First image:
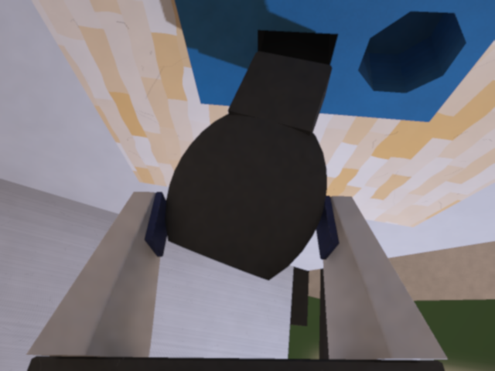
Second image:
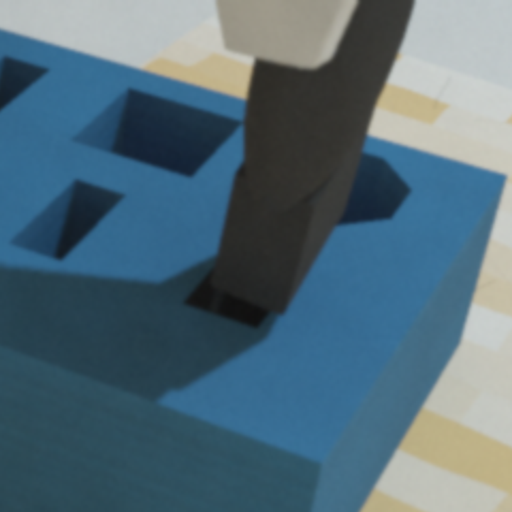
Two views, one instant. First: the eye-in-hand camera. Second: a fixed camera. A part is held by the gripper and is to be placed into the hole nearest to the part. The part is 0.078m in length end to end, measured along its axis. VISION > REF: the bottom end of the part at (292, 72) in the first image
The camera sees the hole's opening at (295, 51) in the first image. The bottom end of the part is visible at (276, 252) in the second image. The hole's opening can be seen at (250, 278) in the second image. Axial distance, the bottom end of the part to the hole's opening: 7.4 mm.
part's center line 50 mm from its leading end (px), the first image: (248, 180)
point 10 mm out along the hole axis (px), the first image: (293, 67)
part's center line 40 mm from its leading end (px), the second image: (319, 93)
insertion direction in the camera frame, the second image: [-0.04, 0.74, 0.67]
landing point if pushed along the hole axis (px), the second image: (271, 285)
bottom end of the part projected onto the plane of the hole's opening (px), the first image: (293, 61)

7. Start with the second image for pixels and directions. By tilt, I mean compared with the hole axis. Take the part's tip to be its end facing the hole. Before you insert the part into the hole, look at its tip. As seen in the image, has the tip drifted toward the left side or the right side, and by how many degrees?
The left side, 3 degrees

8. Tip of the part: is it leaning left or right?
Left.

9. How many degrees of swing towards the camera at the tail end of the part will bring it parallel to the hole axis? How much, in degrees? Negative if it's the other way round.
-14

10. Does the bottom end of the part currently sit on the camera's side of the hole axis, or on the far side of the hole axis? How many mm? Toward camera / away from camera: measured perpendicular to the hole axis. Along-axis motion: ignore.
camera's side, 1.3 mm

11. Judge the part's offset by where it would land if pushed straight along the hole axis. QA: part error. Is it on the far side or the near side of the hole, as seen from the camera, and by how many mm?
Near side, 1.3 mm

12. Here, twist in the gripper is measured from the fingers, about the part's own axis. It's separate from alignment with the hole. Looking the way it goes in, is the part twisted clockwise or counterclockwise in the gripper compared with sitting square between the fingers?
It's twisted counterclockwise in the gripper.

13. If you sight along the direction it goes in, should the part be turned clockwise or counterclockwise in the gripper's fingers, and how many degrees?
Clockwise, 7 degrees

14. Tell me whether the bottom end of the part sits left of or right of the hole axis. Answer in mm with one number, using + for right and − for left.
4.2
